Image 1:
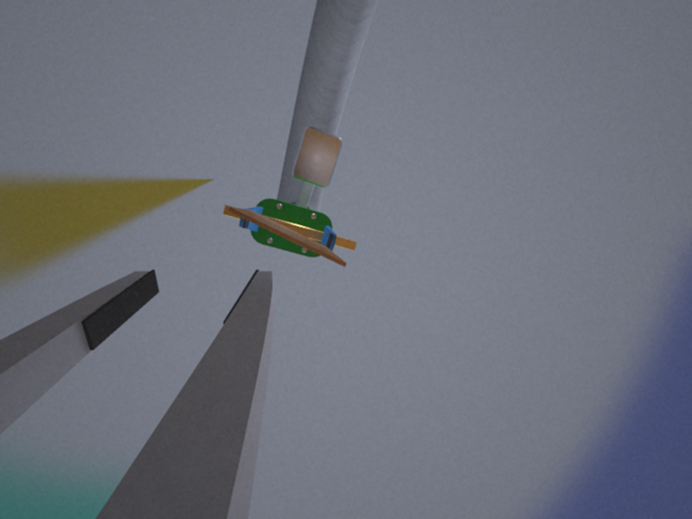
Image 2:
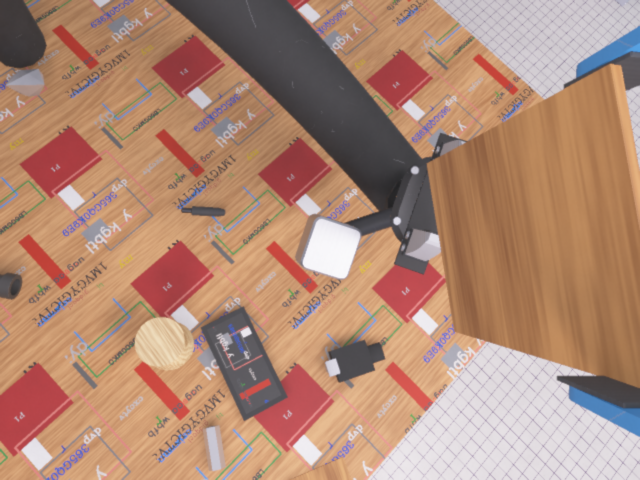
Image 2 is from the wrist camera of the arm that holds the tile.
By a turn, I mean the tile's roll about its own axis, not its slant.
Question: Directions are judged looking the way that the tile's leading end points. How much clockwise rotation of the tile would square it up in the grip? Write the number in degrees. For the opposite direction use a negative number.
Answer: +11
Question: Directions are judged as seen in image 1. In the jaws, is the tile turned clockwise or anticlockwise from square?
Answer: clockwise
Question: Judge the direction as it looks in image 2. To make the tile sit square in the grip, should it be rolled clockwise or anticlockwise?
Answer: clockwise
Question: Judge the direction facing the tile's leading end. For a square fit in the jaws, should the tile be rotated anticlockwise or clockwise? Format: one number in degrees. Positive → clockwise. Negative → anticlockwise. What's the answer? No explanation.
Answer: -11
